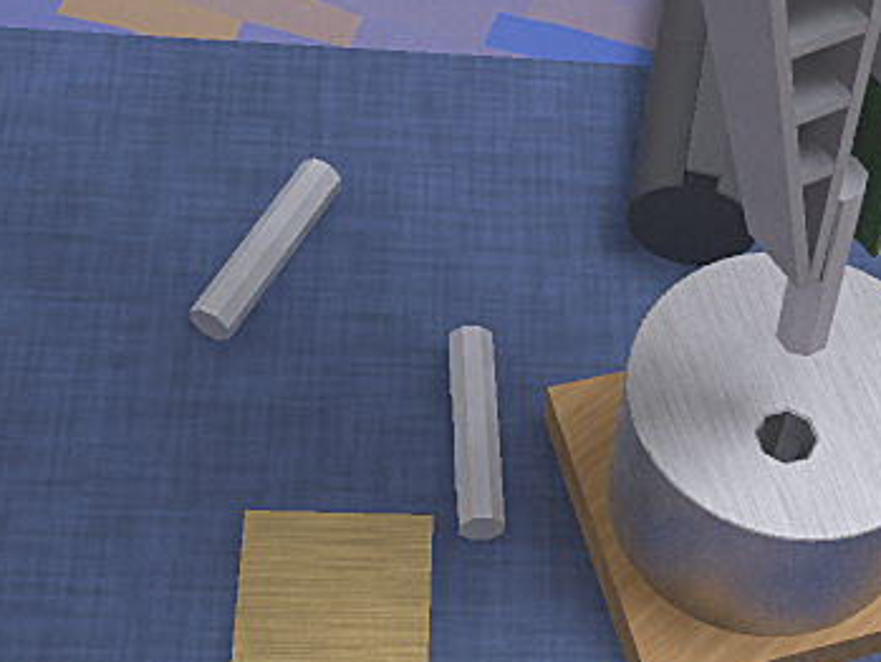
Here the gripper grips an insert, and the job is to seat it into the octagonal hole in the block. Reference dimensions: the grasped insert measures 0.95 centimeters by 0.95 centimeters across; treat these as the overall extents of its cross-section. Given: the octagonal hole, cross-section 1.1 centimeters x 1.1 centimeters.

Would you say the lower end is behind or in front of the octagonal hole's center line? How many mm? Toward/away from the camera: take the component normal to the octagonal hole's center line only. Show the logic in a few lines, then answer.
Lower end at [802, 333], octagonal hole at [786, 435]
Gap along the axis ≈ 27.7 mm
Pushed straight in, it lands at [778, 411]
Its miss has a component of 20.3 px away from the viewer
Scale that way ≈ 4.31 px/mm
Offset = 20.3 / 4.31 = 4.7 mm
=> 4.7 mm behind
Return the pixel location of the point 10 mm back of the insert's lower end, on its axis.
[809, 303]
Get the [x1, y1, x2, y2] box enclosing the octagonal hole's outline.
[758, 410, 815, 460]
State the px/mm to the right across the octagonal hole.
5.1
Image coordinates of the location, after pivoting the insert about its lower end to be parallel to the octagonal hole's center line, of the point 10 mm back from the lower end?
[812, 303]
